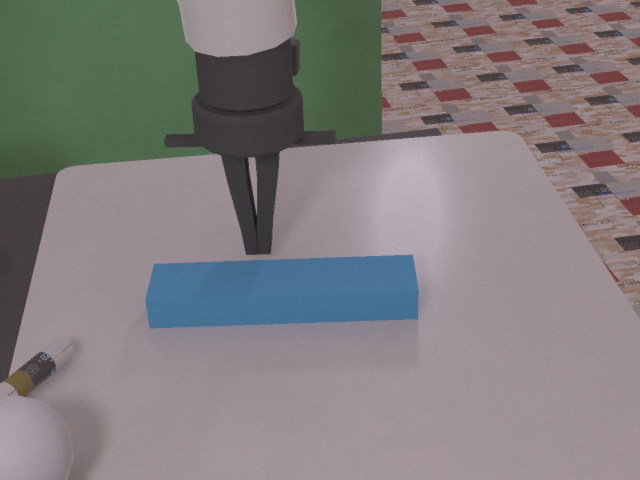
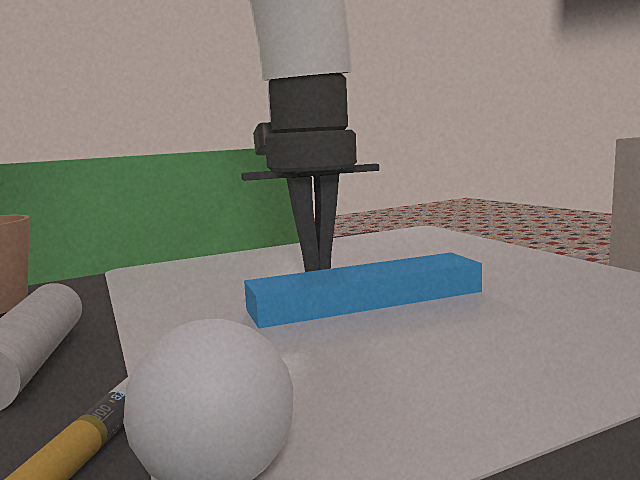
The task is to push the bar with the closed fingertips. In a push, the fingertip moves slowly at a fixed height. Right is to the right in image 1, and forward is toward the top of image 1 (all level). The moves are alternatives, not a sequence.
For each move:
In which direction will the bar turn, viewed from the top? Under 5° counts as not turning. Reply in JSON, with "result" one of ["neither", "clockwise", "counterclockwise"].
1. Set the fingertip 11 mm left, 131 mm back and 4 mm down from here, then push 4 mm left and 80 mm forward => {"result": "clockwise"}
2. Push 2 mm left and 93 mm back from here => {"result": "counterclockwise"}
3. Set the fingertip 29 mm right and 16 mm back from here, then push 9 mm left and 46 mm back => {"result": "neither"}
